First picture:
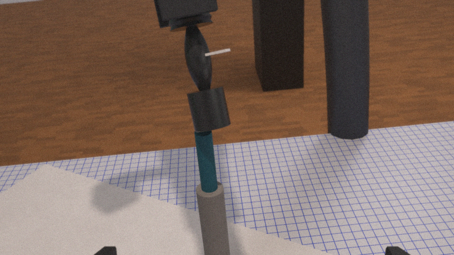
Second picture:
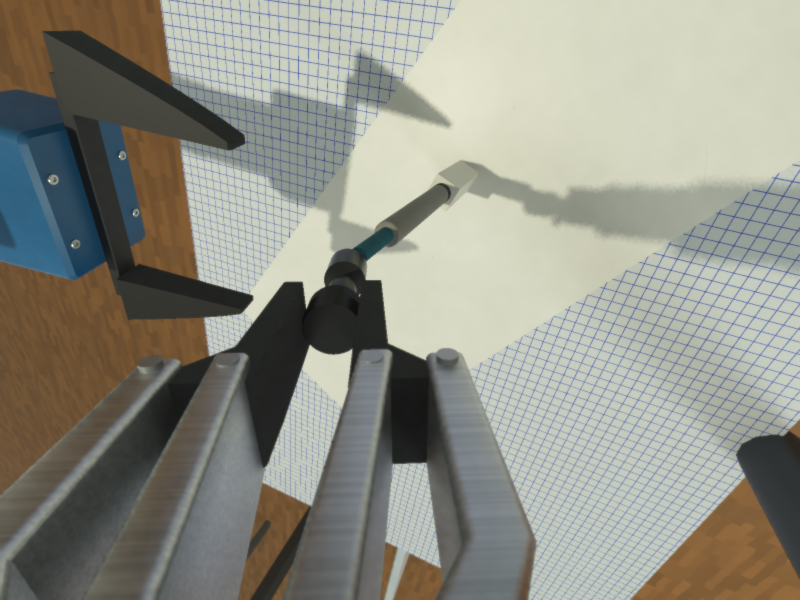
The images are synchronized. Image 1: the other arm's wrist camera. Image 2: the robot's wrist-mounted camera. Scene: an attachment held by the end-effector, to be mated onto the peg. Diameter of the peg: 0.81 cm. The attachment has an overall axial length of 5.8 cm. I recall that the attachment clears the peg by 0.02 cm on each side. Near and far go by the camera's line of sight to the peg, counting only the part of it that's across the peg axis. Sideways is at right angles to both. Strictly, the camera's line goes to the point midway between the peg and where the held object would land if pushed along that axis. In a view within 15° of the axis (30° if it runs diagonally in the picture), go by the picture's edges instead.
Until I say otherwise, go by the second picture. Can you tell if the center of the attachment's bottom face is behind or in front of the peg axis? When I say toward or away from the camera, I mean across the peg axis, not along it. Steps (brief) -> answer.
The second picture: leading end at (348, 266), peg at (358, 256)
The first picture: leading end at (212, 127), peg at (203, 131)
Let g be the gap along the axis, d the offset away from the second picture's camera, and s the offset downward in the second picture
s ≈ 1.0 mm
In the second picture it looks 6.3 mm out along the axis: 0.56 g + 0.83 d = 6.3
In the first picture it looks 1.3 mm out along the axis: 0.87 g - 0.34 d + 0.36 s = 1.3
Solving: g = 3.2 mm, d = 5.4 mm
Answer: behind

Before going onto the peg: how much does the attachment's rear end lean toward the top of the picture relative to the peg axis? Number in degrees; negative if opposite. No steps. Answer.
-12

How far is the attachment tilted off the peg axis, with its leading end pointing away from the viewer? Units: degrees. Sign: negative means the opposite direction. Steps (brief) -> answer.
Leading end at (348, 266)
50 mm back along its center line: (335, 317)
If it were straight, that would be at (279, 319)
The difference has a component of 35.7 px toward the viewer
At about 2.18 px/mm, that's 35.7 / 2.18 = 16.4 mm
Its rear end leans asin(16.4 / 50) = 19° that way, so its leading end points away from the viewer
Answer: 19
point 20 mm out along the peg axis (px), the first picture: (198, 92)
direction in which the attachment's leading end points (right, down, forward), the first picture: [0.20, 0.97, 0.13]
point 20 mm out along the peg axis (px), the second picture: (336, 272)
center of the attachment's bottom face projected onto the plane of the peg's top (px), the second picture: (351, 263)
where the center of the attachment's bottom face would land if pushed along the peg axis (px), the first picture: (213, 133)
